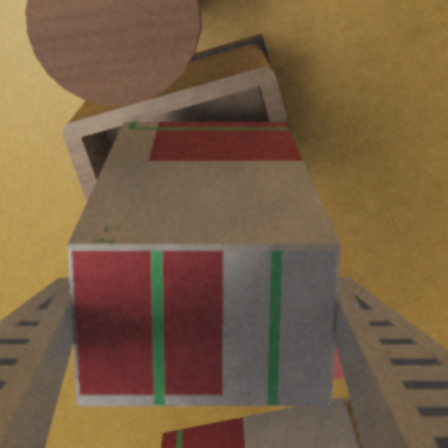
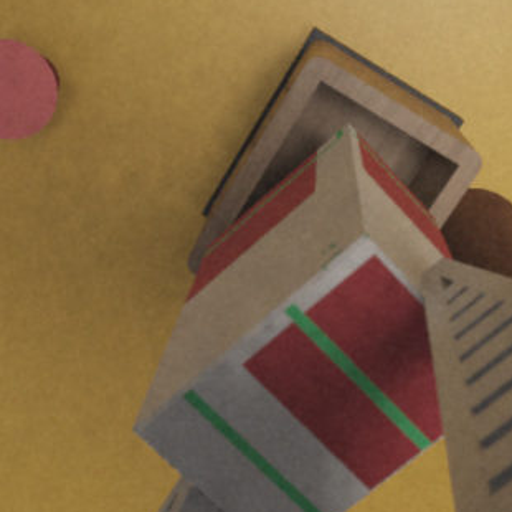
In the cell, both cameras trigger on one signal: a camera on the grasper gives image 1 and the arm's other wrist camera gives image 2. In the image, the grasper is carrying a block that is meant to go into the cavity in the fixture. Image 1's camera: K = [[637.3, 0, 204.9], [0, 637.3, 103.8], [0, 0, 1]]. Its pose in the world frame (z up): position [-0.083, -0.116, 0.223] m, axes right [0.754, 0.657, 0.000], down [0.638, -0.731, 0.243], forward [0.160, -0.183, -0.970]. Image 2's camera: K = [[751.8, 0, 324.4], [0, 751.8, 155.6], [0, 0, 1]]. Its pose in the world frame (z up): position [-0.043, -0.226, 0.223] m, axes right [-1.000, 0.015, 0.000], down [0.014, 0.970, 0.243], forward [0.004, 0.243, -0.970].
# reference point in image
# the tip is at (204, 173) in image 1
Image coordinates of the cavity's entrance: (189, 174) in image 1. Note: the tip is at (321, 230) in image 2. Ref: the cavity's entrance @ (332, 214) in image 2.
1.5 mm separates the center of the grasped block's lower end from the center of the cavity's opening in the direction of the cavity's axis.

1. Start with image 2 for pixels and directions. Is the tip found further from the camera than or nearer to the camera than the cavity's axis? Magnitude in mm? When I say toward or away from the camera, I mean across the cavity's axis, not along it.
Further, 3.6 mm
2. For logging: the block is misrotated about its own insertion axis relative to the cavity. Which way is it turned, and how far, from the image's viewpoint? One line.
clockwise 16.5 degrees
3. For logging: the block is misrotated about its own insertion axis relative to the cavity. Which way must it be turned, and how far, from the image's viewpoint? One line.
counterclockwise 16.5 degrees
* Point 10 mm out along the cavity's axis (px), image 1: (188, 187)
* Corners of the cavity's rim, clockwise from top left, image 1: (80, 137), (260, 85), (295, 210), (123, 256)
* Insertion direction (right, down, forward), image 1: [0.00, -0.24, 0.97]
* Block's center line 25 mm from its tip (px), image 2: (320, 270)
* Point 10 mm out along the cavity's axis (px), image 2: (332, 228)
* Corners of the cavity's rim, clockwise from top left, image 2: (320, 80), (459, 165), (342, 337), (208, 261)
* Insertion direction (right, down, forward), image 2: [0.00, -0.24, 0.97]
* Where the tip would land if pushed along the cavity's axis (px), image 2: (321, 228)
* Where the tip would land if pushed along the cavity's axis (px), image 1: (204, 171)
